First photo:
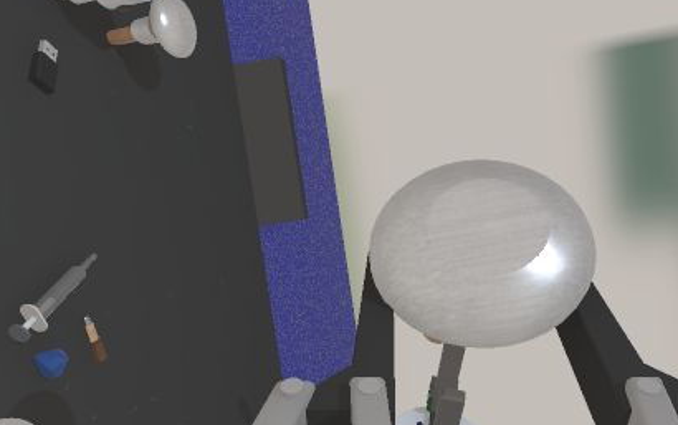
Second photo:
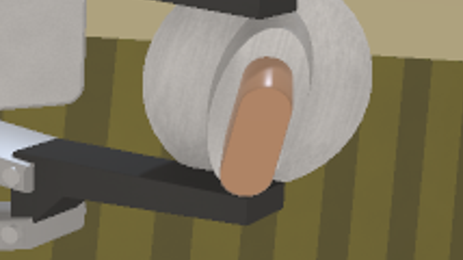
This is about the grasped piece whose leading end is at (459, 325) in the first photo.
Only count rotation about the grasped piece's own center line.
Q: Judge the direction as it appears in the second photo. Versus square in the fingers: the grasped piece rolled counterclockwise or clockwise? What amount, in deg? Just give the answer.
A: Clockwise, 11°
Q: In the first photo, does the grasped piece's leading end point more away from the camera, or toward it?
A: Away
